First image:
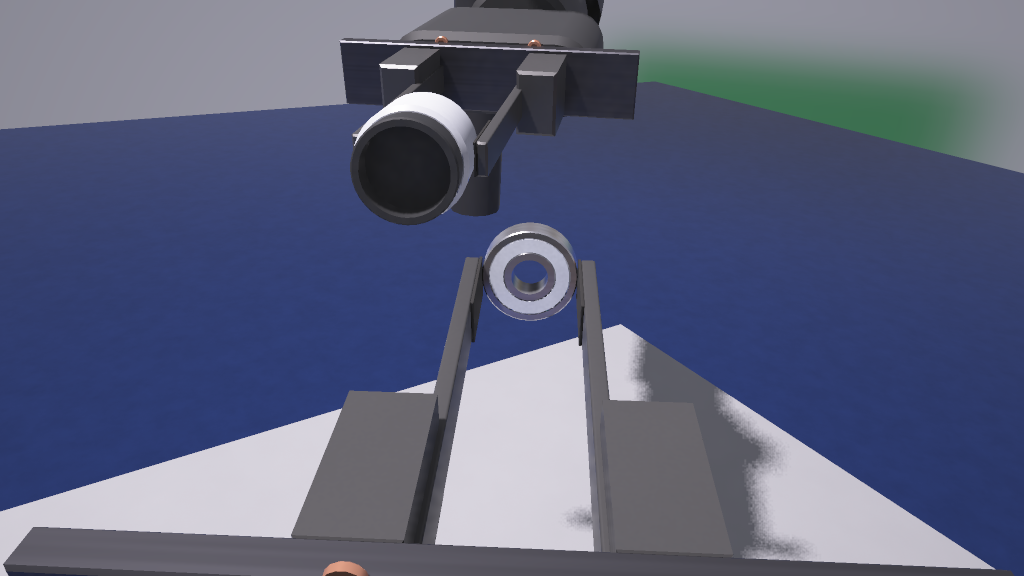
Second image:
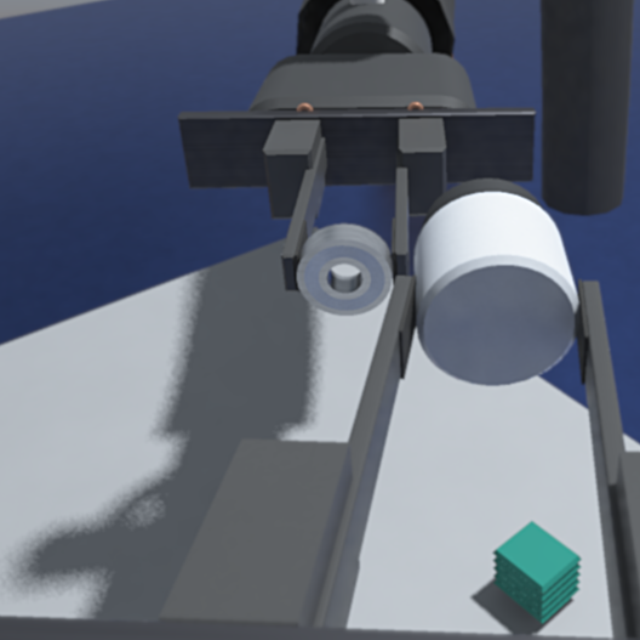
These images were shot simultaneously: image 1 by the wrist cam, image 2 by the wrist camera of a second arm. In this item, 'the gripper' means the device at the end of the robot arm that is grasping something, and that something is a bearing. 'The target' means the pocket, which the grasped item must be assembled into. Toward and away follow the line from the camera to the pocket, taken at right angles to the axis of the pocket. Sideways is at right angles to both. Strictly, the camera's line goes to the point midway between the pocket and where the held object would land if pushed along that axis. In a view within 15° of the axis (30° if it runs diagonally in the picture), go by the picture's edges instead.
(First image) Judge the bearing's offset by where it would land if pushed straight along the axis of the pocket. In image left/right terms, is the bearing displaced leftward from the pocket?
No
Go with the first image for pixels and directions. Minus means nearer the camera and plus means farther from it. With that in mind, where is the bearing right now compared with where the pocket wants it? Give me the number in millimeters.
+6.6 mm
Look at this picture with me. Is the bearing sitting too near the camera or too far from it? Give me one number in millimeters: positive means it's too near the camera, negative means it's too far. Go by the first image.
-6.6 mm
